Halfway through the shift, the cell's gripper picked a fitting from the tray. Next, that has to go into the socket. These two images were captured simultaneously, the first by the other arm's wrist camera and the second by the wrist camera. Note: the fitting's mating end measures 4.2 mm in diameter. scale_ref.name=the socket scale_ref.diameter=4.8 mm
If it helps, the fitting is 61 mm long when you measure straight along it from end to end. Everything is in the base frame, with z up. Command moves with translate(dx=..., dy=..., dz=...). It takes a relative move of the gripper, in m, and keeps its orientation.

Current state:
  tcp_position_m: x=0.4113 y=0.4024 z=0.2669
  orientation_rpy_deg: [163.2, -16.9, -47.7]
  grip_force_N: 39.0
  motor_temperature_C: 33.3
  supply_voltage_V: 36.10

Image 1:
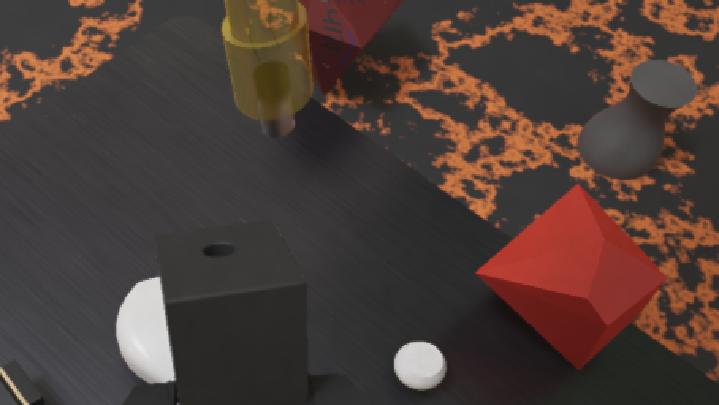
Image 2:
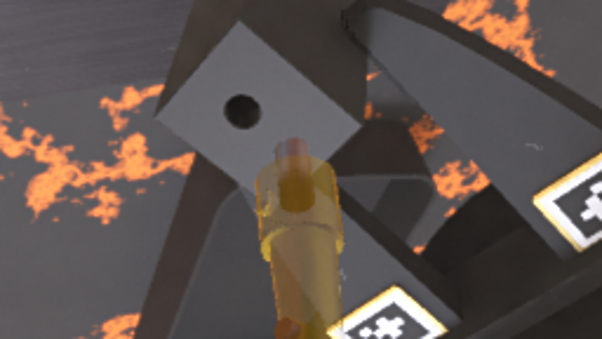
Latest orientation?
[163.2, -16.9, -47.7]
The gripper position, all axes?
x=0.4113 y=0.4024 z=0.2669
